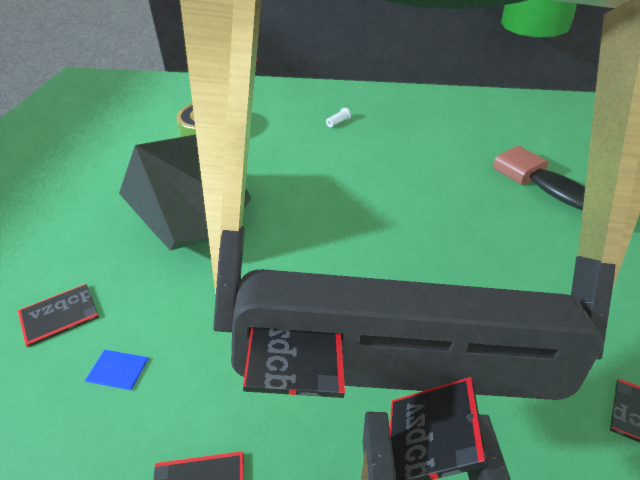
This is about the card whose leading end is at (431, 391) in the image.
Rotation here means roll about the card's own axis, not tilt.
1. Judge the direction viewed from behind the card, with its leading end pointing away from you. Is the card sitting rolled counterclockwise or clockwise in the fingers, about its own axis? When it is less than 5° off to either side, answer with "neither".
Counterclockwise
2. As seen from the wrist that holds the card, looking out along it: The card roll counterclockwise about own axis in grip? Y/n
Yes
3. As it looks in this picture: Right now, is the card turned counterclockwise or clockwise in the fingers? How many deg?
28° counterclockwise
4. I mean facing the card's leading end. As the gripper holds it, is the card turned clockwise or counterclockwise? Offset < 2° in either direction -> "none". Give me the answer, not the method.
Clockwise
